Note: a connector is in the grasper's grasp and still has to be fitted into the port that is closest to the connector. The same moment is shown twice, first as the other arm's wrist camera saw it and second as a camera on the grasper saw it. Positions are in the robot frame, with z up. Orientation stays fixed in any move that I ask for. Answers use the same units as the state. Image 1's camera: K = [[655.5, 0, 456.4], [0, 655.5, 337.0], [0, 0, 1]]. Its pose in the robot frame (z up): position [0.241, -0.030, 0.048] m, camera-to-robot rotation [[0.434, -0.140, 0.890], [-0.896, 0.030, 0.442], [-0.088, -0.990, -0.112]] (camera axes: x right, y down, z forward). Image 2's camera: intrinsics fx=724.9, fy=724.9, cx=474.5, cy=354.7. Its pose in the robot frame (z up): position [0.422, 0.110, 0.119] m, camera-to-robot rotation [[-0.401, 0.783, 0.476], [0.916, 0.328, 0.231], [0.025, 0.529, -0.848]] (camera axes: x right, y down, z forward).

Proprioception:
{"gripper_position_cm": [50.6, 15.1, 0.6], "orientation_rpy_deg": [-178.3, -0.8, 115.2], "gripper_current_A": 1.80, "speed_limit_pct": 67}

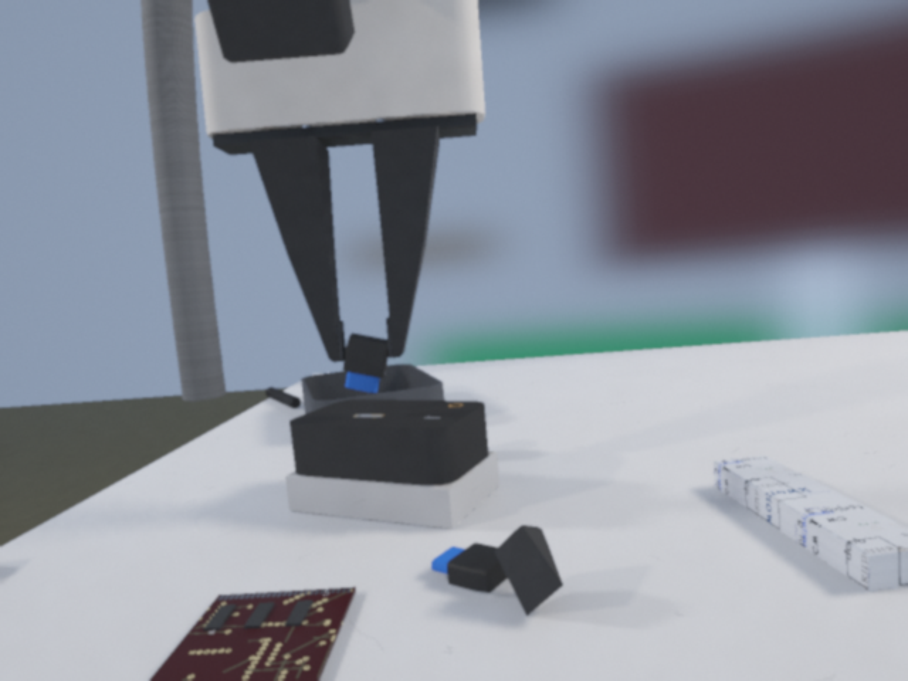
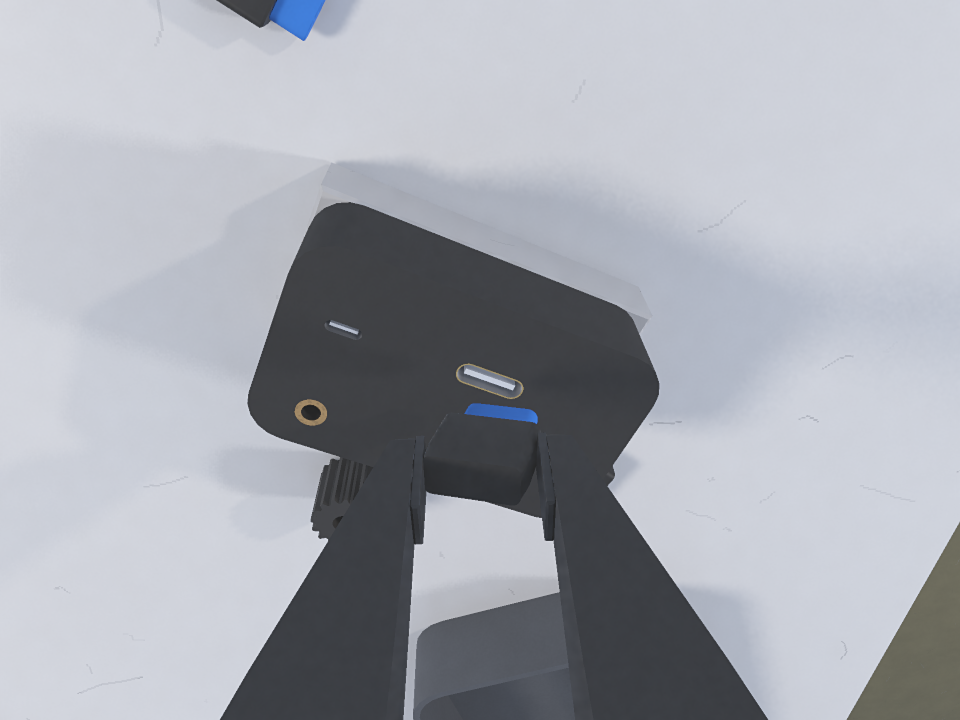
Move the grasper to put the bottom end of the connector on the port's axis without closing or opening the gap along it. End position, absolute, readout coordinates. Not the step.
[50.7, 14.9, 0.6]

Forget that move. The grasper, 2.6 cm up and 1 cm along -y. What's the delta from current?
[0.0, -1.0, 2.6]
